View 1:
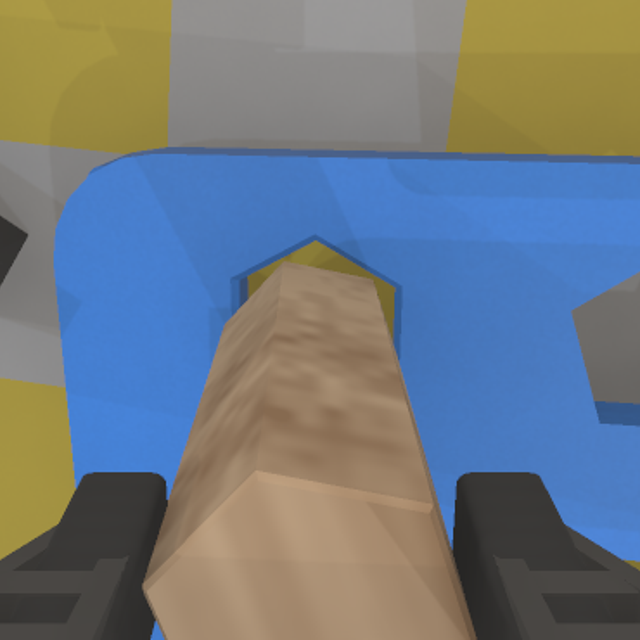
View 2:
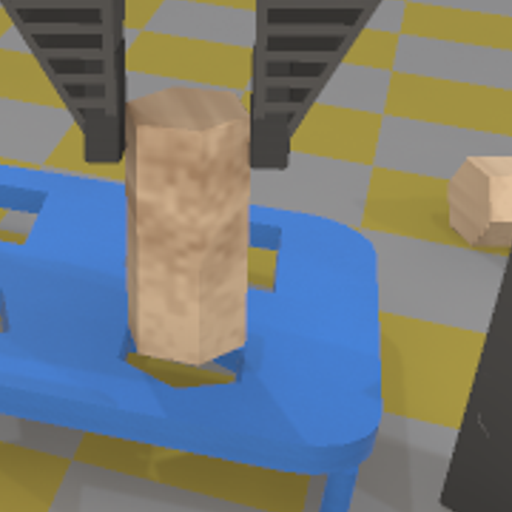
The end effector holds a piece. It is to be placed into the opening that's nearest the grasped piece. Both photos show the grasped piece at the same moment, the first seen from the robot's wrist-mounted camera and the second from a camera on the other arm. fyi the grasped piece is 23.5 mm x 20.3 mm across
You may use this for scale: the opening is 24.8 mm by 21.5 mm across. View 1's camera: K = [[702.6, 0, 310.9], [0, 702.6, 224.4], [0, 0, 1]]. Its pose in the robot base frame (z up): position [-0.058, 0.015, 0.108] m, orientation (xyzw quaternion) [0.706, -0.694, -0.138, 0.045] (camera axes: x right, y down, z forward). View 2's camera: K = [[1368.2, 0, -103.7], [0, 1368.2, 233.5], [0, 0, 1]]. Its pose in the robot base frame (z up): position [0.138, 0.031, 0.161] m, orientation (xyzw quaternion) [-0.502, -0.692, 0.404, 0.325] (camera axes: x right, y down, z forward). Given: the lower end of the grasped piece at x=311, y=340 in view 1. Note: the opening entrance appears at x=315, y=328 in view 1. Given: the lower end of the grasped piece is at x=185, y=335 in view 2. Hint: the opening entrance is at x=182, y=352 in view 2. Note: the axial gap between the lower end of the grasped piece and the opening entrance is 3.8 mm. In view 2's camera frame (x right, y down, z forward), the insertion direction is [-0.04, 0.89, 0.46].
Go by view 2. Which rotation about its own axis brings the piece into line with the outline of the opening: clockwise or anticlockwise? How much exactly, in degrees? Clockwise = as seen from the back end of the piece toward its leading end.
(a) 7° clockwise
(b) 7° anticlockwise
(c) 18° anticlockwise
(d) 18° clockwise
d
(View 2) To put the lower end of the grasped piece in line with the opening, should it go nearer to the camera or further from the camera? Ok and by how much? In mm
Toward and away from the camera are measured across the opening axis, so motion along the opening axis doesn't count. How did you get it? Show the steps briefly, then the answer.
View 2: leading end at x=185, y=335, opening at x=182, y=352
View 1: leading end at x=311, y=340, opening at x=315, y=328
Let g be the gap along the axis, d the offset away from view 2's camera, and s the offset to the right in view 2
s ≈ -0.1 mm
In view 2 it looks 3.3 mm out along the axis: 0.86 g + 0.52 d = 3.3
In view 1 it looks 1.6 mm out along the axis: 0.41 g + 0.87 d + 0.28 s = 1.6
Solving: g = 3.8 mm, d = 0.1 mm
Final answer: 0.1 mm nearer
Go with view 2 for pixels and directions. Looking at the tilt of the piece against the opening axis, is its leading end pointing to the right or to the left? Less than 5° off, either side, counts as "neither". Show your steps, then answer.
Leading end at x=185, y=335
30 mm back along its center line: x=186, y=195
If it were straight, that would be at x=208, y=196
The difference has a component of 21.9 px to the left
At about 5.54 px/mm, that's 21.9 / 5.54 = 4.0 mm
Its back end leans asin(4.0 / 30) = 8° that way, so its leading end points to the right
Final answer: Right
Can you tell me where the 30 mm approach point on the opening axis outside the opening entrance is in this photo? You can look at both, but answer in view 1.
x=275, y=451
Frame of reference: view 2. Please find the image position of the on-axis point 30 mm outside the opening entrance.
x=205, y=215
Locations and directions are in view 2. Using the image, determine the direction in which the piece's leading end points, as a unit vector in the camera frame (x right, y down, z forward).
[0.09, 0.89, 0.44]
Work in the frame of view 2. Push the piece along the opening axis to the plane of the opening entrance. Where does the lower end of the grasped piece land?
x=182, y=351
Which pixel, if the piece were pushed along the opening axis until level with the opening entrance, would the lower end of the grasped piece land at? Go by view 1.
x=315, y=329
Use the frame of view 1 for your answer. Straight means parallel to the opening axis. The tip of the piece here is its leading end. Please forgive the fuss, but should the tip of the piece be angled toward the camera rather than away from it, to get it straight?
Yes
